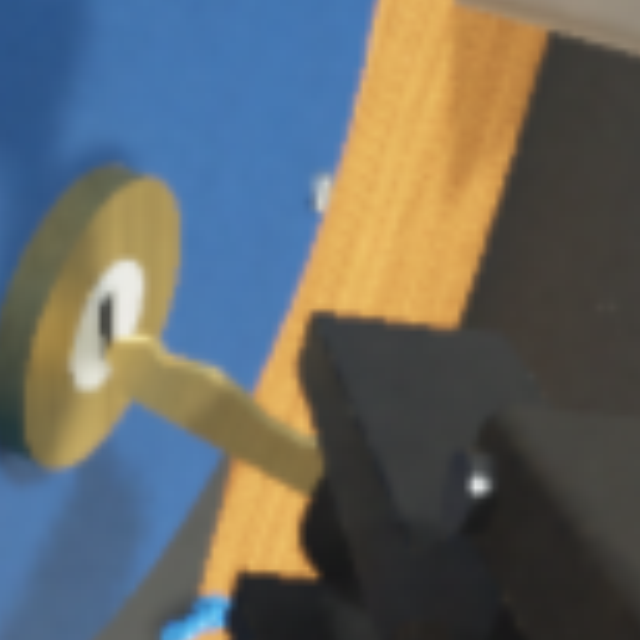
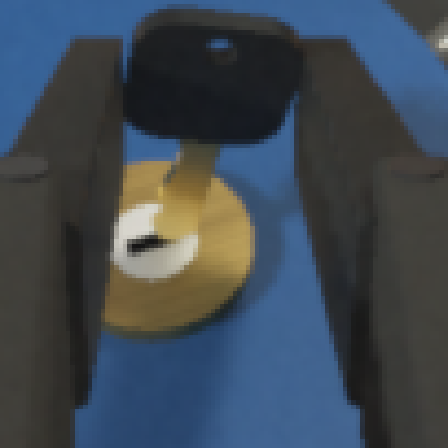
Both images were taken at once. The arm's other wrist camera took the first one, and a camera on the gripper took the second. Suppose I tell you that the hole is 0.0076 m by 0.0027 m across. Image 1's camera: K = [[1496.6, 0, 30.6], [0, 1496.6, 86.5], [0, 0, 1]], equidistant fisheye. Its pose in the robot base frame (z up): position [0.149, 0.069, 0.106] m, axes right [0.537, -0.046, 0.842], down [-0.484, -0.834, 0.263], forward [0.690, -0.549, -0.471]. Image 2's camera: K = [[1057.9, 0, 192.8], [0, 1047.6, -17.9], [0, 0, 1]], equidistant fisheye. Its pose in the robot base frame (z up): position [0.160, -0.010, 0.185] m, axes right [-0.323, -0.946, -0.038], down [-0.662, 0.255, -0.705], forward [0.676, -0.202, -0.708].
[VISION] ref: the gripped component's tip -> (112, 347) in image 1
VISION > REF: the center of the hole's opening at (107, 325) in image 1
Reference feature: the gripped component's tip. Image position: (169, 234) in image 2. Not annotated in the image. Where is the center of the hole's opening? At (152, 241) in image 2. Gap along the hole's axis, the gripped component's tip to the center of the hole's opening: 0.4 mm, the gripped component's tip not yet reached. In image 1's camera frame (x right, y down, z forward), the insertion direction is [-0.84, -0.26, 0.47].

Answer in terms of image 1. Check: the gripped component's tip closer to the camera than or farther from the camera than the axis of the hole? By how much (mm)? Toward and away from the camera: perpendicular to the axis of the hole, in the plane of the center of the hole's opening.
1.9 mm farther
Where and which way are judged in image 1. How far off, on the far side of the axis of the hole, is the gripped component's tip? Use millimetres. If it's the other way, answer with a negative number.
1.9
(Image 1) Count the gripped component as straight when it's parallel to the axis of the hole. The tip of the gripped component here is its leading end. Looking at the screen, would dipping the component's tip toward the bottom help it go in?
Yes
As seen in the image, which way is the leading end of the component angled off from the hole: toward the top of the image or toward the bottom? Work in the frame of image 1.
top
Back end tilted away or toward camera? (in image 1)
away
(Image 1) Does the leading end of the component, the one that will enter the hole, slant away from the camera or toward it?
toward
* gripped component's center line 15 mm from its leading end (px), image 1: (250, 424)
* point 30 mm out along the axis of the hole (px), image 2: (135, 116)
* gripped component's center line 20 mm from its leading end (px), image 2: (192, 148)
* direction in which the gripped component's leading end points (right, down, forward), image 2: [-0.17, 0.74, 0.65]
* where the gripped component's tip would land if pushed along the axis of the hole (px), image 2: (169, 236)
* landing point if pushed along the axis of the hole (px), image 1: (108, 345)
